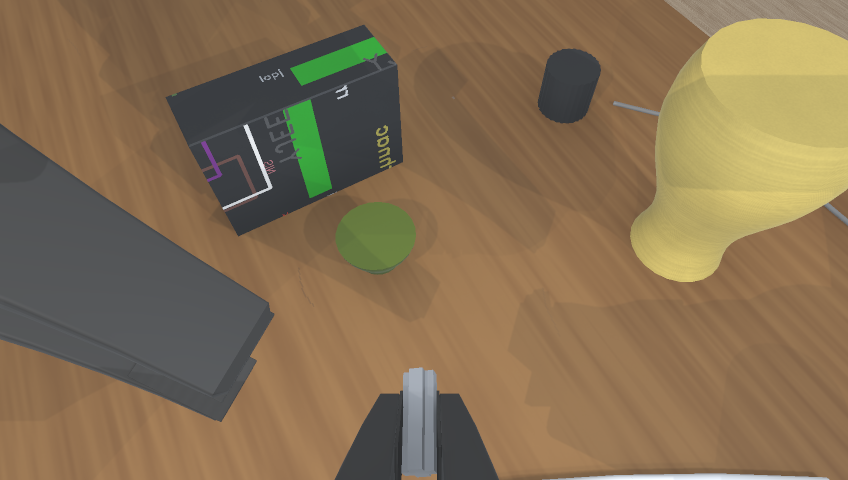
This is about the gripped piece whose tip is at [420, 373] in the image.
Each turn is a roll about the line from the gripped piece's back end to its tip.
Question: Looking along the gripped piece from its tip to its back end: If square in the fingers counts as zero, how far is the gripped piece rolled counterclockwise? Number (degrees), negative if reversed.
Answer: -15

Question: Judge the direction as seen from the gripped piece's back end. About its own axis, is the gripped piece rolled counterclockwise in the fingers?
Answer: Yes
